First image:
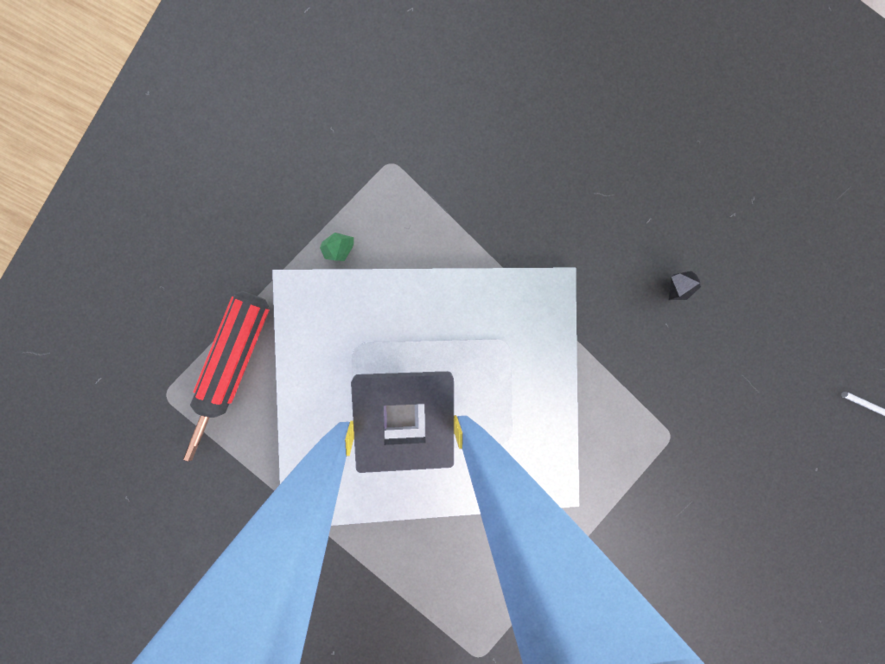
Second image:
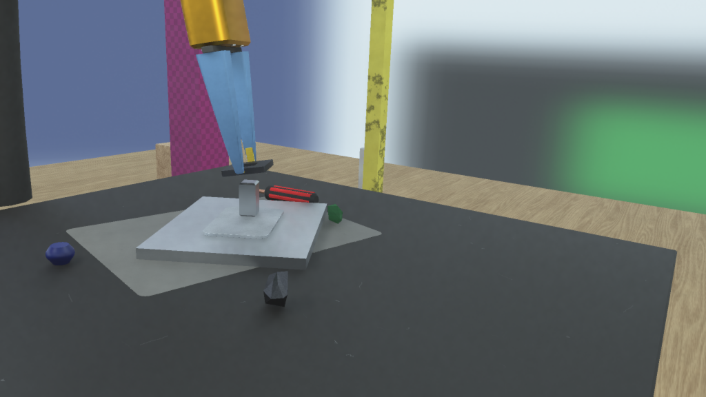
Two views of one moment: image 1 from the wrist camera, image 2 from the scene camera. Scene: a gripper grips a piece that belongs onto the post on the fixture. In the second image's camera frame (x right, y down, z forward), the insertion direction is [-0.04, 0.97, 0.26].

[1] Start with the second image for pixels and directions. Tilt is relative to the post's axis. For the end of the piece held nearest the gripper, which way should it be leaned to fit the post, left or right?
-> right
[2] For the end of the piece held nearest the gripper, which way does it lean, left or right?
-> left
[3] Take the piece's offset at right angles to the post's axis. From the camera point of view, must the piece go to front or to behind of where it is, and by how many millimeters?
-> To behind, 1.7 mm
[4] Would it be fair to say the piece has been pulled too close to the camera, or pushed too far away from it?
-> pulled
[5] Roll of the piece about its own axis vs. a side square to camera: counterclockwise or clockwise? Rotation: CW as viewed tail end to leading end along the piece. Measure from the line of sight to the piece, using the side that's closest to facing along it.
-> Clockwise
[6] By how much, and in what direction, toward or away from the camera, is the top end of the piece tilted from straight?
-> 4° away from the camera
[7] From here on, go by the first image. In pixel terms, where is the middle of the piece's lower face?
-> (404, 419)
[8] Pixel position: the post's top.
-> (400, 413)
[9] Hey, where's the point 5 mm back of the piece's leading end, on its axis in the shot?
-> (404, 423)
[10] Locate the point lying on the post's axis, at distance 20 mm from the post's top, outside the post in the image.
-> (400, 423)
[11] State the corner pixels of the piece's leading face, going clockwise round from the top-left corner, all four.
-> (352, 374), (452, 370), (452, 460), (357, 465)
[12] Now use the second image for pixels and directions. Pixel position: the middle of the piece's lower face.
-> (248, 170)
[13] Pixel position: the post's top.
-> (249, 181)
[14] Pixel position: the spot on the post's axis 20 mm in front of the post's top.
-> (249, 163)
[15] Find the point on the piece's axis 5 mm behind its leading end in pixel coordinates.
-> (248, 166)
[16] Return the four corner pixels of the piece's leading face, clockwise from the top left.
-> (221, 177), (233, 169), (274, 164), (265, 172)
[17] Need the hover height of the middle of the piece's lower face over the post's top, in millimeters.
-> 12.5
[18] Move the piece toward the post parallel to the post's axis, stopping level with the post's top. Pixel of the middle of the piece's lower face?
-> (248, 181)
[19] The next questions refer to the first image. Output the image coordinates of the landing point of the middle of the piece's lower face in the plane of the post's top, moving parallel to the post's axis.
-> (404, 412)
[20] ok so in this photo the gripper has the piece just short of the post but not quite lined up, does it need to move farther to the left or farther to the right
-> farther to the left
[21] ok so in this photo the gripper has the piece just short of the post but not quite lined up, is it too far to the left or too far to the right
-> too far to the right
